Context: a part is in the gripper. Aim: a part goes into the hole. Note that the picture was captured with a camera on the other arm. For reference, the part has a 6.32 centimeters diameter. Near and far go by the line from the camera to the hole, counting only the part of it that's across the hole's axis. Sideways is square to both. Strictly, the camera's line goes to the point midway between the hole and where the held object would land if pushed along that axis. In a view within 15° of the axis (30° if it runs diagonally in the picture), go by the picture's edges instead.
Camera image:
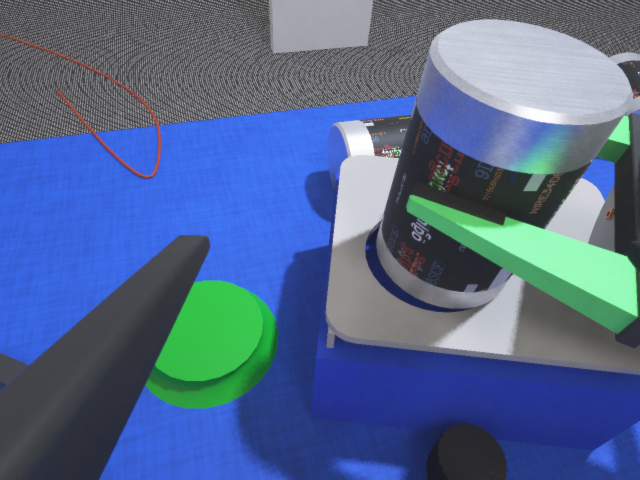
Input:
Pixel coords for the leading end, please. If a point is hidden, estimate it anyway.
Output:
[440, 254]

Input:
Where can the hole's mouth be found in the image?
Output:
[431, 255]

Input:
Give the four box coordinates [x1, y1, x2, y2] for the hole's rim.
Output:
[365, 209, 500, 312]

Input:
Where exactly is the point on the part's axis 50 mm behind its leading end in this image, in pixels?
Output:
[477, 175]

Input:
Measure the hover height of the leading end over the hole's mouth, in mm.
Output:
1.6 mm

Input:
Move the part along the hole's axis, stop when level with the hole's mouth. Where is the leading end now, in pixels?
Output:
[439, 256]

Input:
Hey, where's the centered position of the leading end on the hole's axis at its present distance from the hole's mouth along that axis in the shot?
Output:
[432, 253]

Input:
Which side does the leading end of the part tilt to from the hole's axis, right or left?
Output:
Left

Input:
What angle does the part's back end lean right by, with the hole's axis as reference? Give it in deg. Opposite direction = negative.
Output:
2.7

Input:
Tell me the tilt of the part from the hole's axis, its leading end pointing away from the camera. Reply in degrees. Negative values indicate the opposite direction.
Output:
0.7
